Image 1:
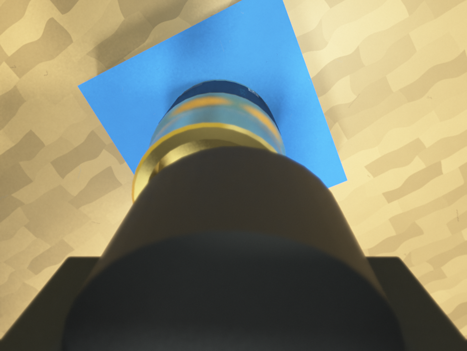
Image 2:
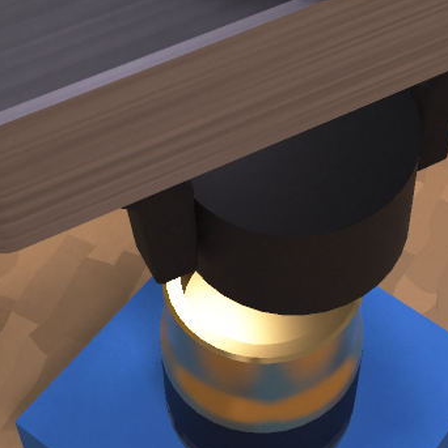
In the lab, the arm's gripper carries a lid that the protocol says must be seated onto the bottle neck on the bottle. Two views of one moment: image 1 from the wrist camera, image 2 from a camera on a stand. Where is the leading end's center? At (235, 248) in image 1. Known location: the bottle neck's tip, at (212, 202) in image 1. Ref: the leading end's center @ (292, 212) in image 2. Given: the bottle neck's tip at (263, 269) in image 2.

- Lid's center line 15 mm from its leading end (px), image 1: (234, 295)
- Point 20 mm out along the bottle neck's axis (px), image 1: (207, 244)
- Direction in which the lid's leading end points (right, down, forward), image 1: [0.03, -0.41, 0.91]
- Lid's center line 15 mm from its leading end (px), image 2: (293, 173)
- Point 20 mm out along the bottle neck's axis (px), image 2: (264, 221)
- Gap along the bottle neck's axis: 20.2 mm
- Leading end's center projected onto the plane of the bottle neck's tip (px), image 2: (290, 260)
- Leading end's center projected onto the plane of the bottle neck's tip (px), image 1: (235, 205)
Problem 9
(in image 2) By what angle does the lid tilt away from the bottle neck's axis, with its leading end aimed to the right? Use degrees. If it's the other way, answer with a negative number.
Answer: 1
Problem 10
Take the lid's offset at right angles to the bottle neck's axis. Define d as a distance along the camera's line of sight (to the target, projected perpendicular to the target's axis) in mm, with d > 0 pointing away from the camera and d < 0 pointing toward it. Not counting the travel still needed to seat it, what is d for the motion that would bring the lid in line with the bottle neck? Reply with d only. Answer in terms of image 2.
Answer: -2.5
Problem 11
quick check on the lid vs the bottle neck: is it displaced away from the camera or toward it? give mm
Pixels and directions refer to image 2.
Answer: away from the camera, 2.5 mm
